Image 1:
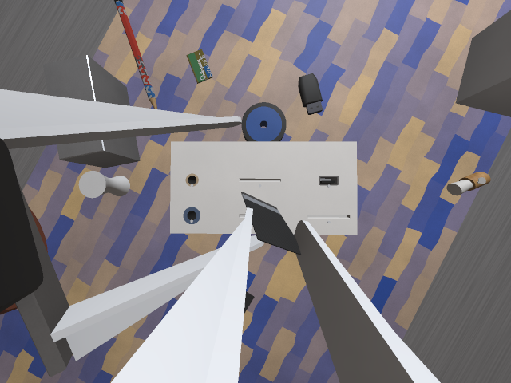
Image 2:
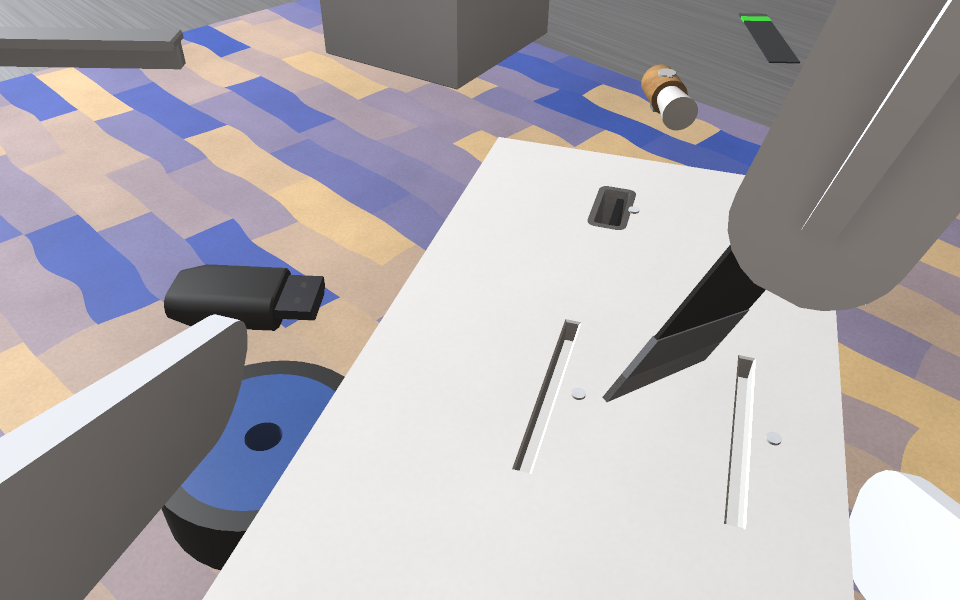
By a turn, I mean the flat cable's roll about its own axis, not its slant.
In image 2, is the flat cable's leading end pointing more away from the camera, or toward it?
away
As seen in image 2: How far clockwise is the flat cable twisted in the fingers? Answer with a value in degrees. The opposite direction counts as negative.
+18
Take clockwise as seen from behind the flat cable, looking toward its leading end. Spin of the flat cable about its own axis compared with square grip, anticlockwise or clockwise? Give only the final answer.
clockwise
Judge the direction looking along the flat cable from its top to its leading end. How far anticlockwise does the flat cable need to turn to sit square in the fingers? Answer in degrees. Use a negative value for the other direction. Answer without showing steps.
+18
